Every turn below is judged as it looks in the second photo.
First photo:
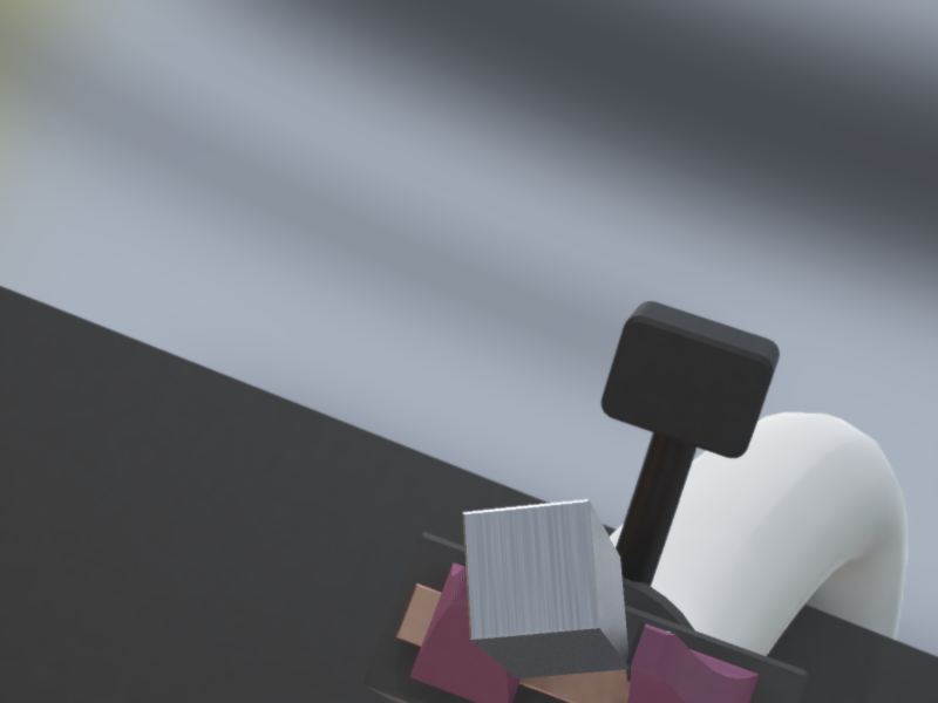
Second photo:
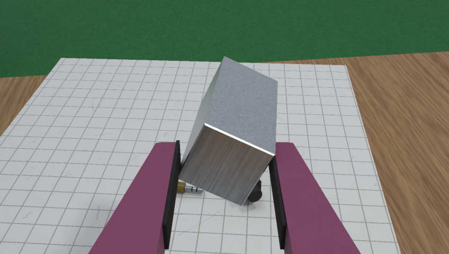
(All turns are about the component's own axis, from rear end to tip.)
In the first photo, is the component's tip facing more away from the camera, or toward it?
toward
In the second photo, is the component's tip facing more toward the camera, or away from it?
away
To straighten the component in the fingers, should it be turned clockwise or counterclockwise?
counterclockwise
